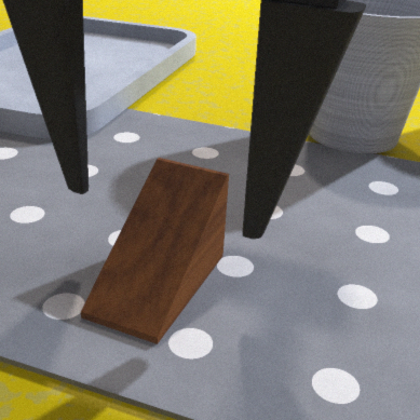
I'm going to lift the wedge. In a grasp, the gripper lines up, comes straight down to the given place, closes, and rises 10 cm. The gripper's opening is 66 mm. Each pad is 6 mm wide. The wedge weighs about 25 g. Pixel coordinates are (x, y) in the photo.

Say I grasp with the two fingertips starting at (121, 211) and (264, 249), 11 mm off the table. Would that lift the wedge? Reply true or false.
true
